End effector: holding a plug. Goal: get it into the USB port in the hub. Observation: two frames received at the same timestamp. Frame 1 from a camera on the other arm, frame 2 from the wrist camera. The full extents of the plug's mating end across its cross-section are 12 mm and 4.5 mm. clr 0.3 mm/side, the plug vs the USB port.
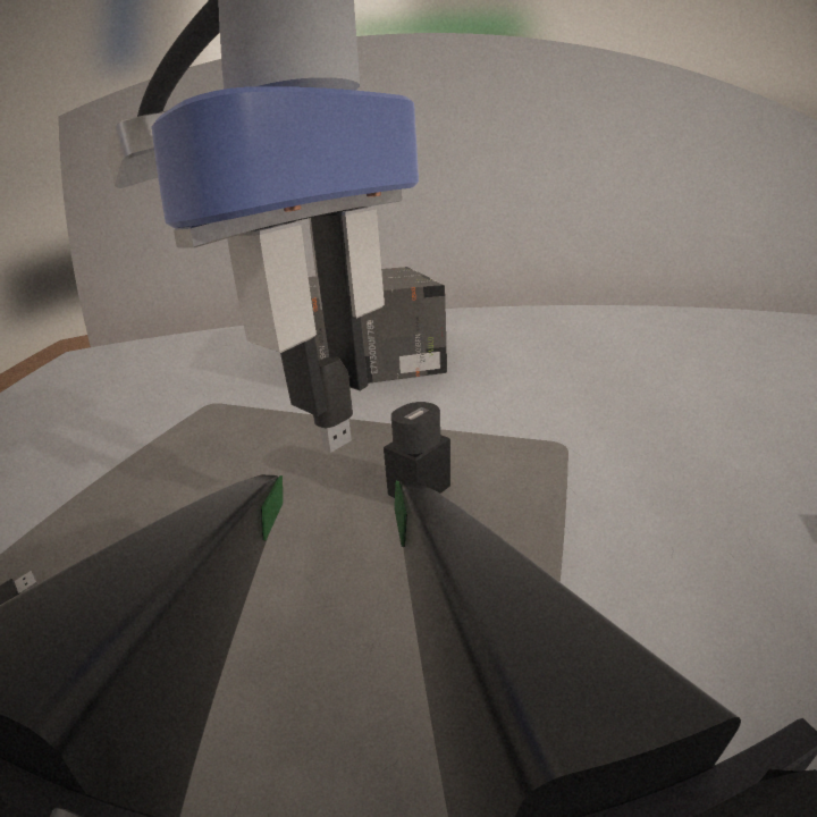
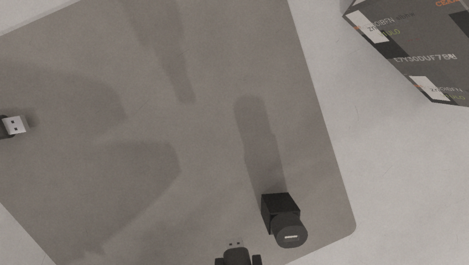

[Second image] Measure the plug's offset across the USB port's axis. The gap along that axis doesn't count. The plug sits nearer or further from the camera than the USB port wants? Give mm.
Nearer, 17.6 mm.
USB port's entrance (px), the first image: x=416, y=413
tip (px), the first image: x=337, y=445
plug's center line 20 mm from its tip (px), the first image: x=331, y=400
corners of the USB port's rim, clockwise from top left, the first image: x=403, y=417, x=421, y=407, x=429, y=410, x=412, y=419
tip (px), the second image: x=233, y=240
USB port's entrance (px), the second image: x=291, y=238
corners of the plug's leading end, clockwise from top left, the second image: x=225, y=239, x=241, y=236, x=242, y=241, x=225, y=244
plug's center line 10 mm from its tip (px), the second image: x=235, y=251
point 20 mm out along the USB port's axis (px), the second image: x=302, y=260
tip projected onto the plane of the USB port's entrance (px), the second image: x=233, y=238
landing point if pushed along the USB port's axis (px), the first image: x=338, y=448
